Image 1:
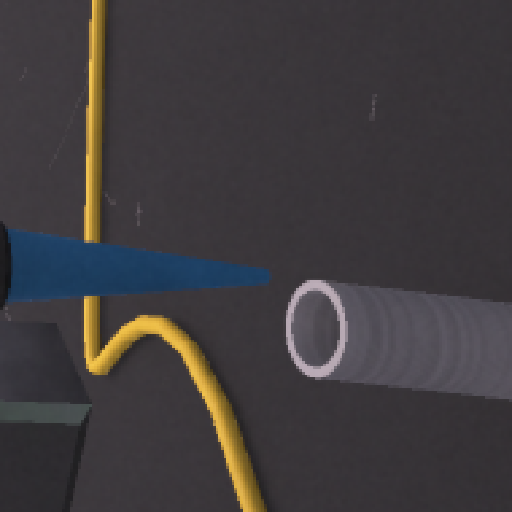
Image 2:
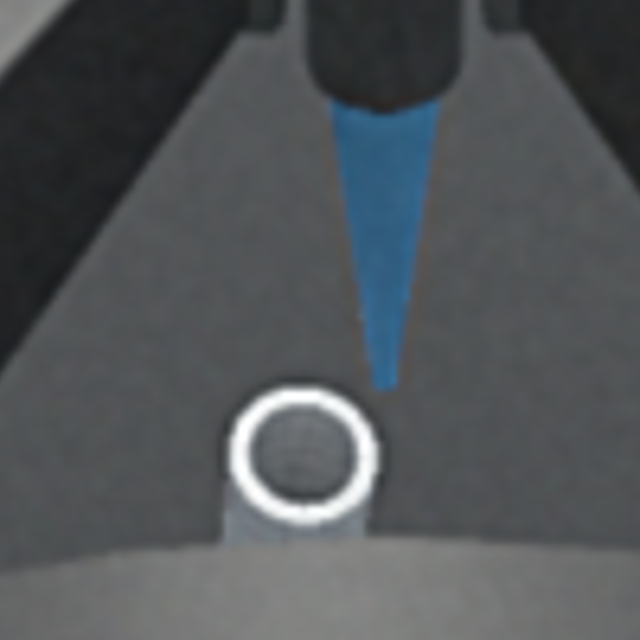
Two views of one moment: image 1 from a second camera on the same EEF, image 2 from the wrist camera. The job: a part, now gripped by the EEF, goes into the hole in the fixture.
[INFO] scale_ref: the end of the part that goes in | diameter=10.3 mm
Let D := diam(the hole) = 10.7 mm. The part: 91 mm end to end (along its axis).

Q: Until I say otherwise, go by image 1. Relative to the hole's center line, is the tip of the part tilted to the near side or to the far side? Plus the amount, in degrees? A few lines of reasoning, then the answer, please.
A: If it were straight, the part would be seen about 58° from end-on
It's seen about 63° from end-on
Its tail end leans 63 - 58 = 5° to the far side, so its tip points to the near side
Answer: 5° to the near side
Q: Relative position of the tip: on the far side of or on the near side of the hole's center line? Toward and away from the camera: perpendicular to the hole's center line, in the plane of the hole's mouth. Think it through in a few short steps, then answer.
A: Image 1: tip at [266, 276], hole at [314, 328]
Image 2: tip at [384, 382], hole at [303, 453]
Let g be the gap along the axis, d the offset away from image 1's camera, and s the offset downward in image 1
s ≈ -6.3 mm
In image 1 it looks 6.0 mm out along the axis: 0.83 g + 0.56 d + 0.01 s = 6.0
In image 2 it looks 6.6 mm across the axis (right is positive): -0.57 d - 0.82 s = 6.6
Solving: g = 9.0 mm, d = -2.5 mm
Answer: near side
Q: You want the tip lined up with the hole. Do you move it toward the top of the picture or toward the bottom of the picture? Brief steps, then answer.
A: Tip at [266, 276], hole at [314, 328]
Gap along the axis ≈ 8.9 mm
Pushed straight in, it lands at [327, 283]
Its miss has a component of 45.8 px toward the top of the picture
Scale that way ≈ 7.25 px/mm
Offset = 45.8 / 7.25 = 6.3 mm
Answer: down
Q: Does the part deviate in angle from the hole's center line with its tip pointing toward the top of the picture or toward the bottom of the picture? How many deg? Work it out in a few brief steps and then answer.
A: Tip at [266, 276]
30 mm back along its center line: [51, 267]
If it were straight, that would be at [58, 251]
The difference has a component of 16.1 px toward the bottom of the picture
At about 7.38 px/mm, that's 16.1 / 7.38 = 2.2 mm
Its tail end leans asin(2.2 / 30) = 4° that way, so its tip points toward the top of the picture
Answer: 4° up
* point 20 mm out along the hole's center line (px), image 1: [179, 312]
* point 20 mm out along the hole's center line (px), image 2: [323, 302]
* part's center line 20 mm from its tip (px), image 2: [384, 218]
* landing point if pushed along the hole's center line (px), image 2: [374, 447]
